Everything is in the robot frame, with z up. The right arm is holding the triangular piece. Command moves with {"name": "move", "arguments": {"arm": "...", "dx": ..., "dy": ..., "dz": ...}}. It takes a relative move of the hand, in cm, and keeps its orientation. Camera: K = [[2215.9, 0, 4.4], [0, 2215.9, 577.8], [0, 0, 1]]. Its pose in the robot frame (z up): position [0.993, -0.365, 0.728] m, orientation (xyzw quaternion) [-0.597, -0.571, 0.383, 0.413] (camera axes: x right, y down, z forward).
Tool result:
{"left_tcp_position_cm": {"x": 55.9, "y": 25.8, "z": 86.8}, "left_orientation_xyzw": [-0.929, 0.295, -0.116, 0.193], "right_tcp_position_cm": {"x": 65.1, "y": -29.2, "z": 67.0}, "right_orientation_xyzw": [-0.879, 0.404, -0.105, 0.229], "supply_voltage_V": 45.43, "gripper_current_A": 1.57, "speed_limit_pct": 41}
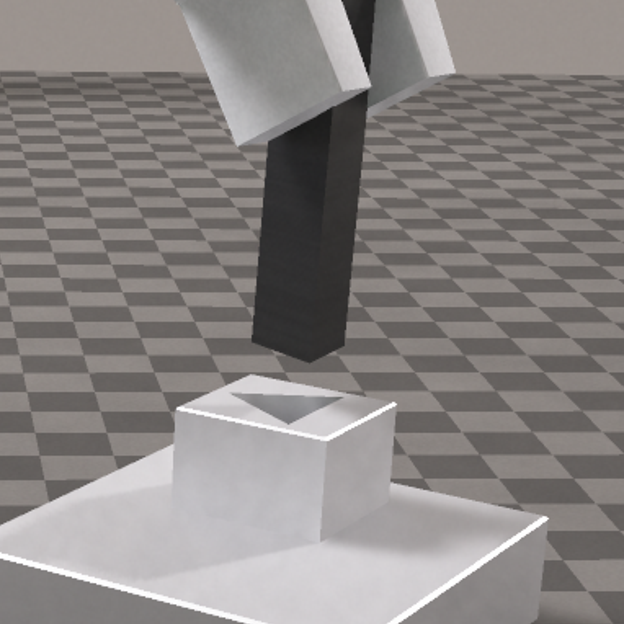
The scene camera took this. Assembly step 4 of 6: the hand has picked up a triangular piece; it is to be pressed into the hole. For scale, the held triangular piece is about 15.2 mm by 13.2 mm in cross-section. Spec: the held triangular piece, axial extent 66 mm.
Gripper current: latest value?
1.57 A
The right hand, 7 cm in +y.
{"name": "move", "arguments": {"arm": "right", "dx": 0.0, "dy": 7.0, "dz": 0.0}}
